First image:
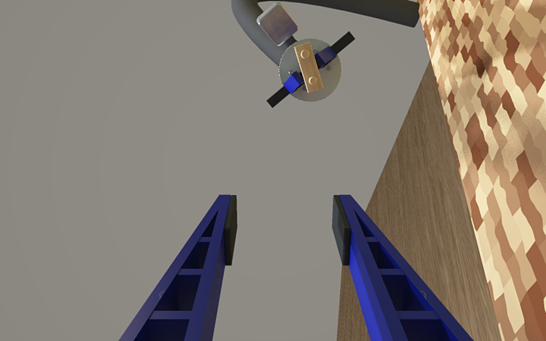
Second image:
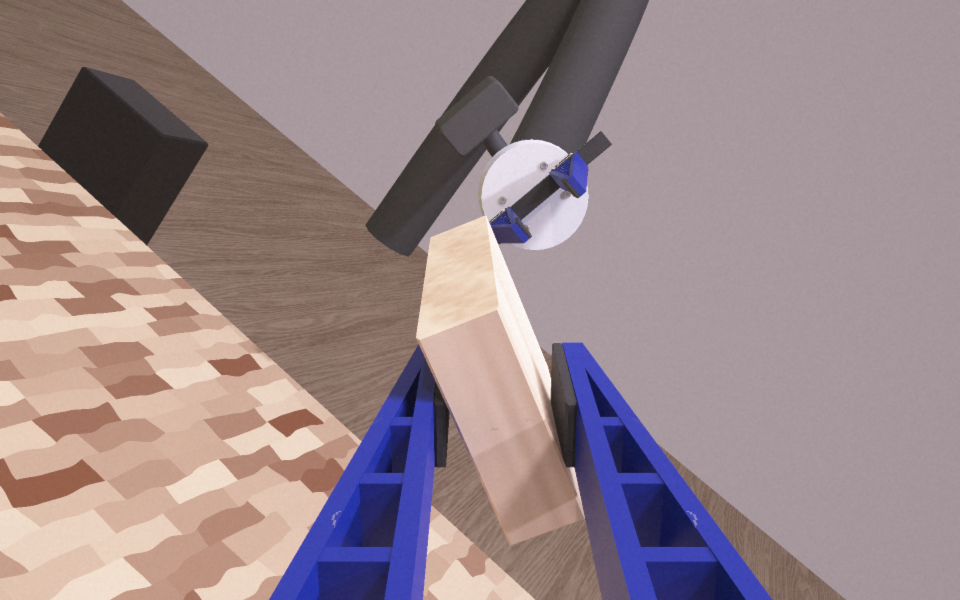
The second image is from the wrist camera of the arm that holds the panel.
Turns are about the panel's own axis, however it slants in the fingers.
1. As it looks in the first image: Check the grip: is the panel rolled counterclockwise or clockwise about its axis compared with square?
clockwise
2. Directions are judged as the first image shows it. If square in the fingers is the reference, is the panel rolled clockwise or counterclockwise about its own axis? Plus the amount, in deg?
22° clockwise
